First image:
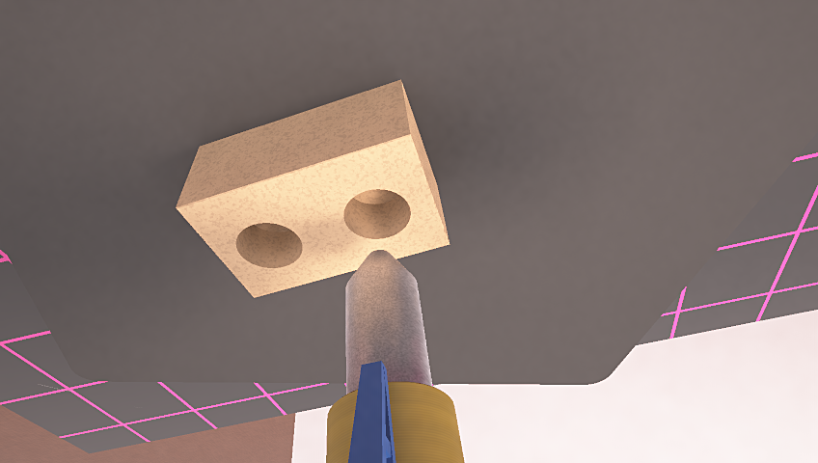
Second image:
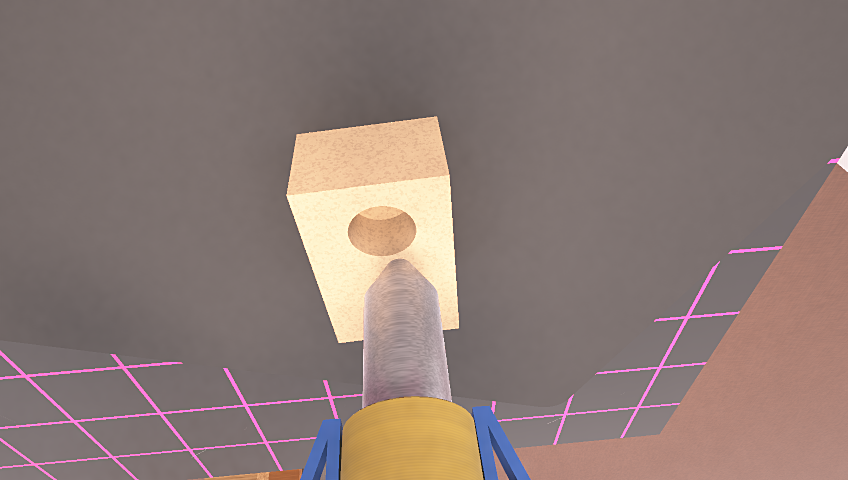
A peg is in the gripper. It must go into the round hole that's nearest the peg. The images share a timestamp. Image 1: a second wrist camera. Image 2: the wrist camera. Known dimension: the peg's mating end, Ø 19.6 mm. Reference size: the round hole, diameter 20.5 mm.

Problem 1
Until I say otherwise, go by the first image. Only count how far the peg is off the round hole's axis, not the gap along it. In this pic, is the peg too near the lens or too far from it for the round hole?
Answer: Too far
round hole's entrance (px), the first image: (377,215)
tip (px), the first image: (379,258)
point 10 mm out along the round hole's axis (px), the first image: (378,238)
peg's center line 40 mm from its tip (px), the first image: (389,384)
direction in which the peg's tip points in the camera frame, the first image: [-0.09, -0.67, 0.73]
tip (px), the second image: (399,267)
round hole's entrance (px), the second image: (382,232)
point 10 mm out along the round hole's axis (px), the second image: (383,256)
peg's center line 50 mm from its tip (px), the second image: (409,442)
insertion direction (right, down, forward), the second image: [-0.08, -0.68, 0.72]
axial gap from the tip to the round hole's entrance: 13.8 mm
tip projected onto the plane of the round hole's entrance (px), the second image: (396,234)
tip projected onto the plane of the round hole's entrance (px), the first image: (377,225)
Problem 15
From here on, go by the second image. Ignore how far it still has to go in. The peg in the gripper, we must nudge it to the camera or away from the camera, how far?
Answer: To the camera, 1.1 mm.
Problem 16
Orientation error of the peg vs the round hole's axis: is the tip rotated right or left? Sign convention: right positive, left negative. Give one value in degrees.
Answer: 1
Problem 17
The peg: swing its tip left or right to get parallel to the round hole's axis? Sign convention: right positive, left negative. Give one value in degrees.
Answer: -1
